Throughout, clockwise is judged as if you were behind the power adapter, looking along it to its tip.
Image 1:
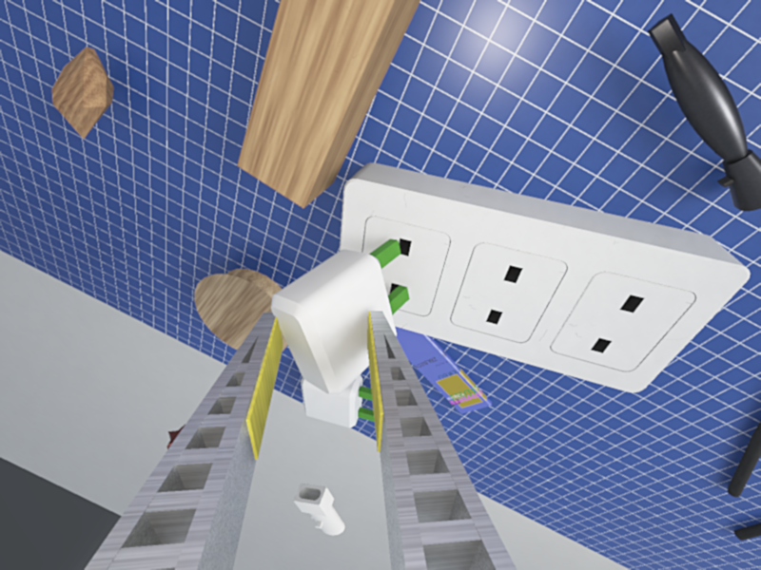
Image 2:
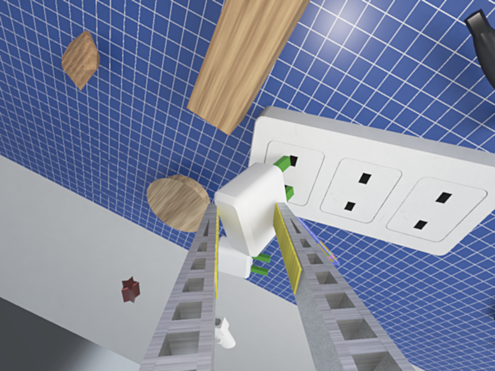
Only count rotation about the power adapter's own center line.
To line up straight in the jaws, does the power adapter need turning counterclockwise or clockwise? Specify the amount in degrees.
21° clockwise
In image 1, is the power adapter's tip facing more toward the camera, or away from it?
Away
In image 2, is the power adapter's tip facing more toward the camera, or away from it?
Away
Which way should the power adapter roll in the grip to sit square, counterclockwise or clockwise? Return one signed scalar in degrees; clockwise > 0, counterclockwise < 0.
21
